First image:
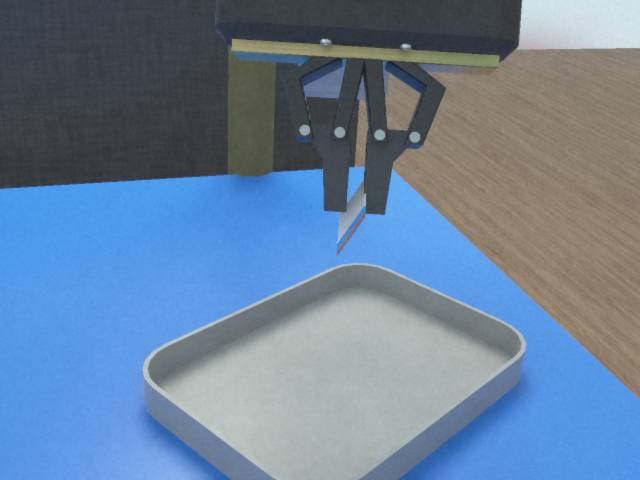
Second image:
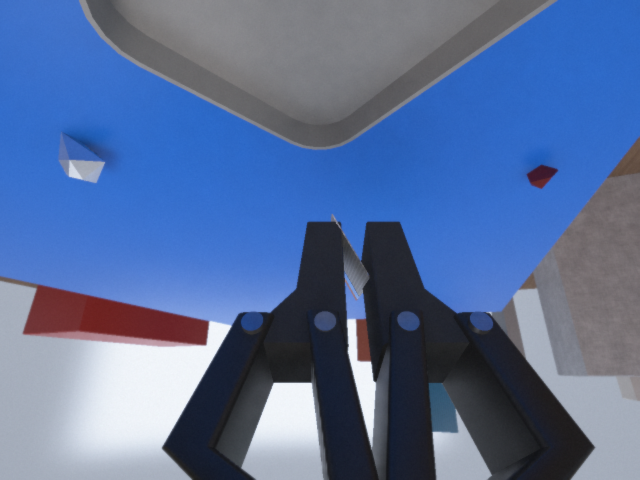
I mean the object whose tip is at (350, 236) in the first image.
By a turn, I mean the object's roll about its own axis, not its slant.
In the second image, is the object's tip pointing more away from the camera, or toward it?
Away
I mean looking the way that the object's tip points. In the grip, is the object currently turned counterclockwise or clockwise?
Counterclockwise
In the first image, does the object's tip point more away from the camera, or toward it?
Toward
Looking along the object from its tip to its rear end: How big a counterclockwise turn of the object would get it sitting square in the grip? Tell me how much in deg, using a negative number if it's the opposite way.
+28.5
